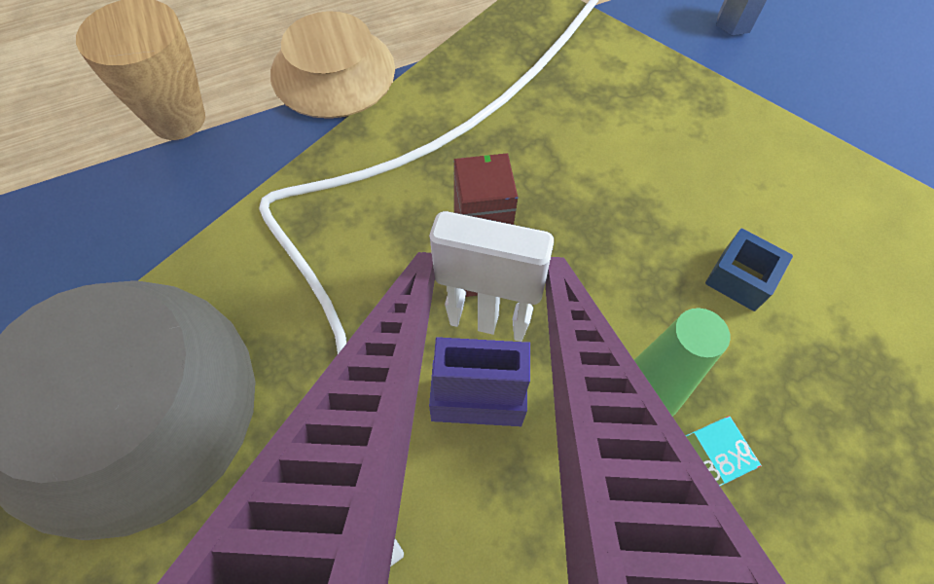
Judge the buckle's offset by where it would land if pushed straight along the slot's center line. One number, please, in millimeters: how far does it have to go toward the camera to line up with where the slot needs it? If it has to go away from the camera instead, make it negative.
+2.2 mm

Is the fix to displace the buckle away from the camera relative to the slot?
No

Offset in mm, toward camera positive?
-2.2 mm

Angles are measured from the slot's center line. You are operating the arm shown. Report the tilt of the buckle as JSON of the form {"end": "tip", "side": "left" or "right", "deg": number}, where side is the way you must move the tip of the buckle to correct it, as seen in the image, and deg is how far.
{"end": "tip", "side": "left", "deg": 2}

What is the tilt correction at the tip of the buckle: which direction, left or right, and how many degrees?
Left, 2°

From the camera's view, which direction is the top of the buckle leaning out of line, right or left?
Left

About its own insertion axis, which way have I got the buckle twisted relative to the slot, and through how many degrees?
Clockwise, through 12 degrees.

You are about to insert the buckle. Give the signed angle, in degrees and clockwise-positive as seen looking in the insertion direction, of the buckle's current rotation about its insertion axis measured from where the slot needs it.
+12°

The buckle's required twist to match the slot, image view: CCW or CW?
CCW

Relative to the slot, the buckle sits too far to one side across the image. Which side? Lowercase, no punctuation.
right

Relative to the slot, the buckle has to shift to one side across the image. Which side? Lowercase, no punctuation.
left

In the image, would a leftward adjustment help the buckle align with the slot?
Yes

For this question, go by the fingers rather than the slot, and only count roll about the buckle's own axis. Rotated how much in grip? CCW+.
-12°
